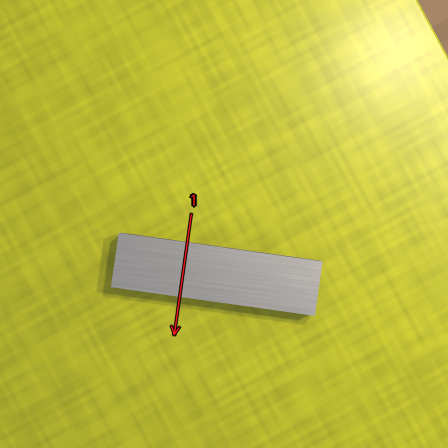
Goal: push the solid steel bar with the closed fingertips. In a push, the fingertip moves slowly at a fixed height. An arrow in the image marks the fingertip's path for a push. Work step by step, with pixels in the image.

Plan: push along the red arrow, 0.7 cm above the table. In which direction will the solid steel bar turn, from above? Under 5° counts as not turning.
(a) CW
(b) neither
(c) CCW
Center of mass: (216, 273)
Path: (191, 214) to (174, 334)
Looking along the push, its line passes 2.1 cm right of the center of mass.
Pushing on the right turns it counterclockwise.
Answer: c
